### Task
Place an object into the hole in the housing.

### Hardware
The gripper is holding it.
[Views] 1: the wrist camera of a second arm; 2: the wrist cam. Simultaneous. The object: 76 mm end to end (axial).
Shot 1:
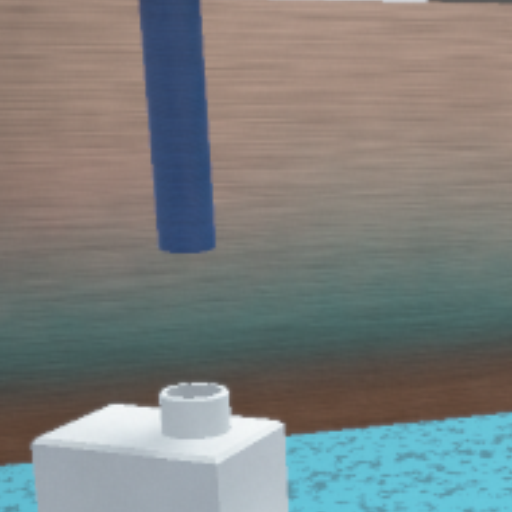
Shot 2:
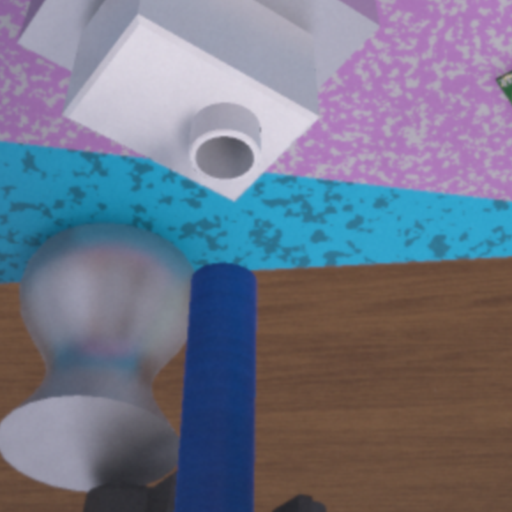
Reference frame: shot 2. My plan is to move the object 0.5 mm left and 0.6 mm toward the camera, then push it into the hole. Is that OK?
Not yet. Tilt the object's rear end 5° toward the camera, pivoting on its tip. Then make that move, and push it straight in.
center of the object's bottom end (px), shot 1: (187, 246)
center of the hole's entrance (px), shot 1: (193, 391)
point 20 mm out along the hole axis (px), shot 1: (187, 290)
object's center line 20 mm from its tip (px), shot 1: (179, 140)
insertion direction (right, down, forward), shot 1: [-0.02, 0.95, 0.32]
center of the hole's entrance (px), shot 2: (224, 158)
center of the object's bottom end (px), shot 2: (224, 281)
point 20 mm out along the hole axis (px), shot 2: (222, 239)
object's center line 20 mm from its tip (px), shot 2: (219, 395)
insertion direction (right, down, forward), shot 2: [0.01, -0.67, 0.74]
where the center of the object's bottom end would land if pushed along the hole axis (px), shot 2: (227, 160)
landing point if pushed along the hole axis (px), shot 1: (196, 391)
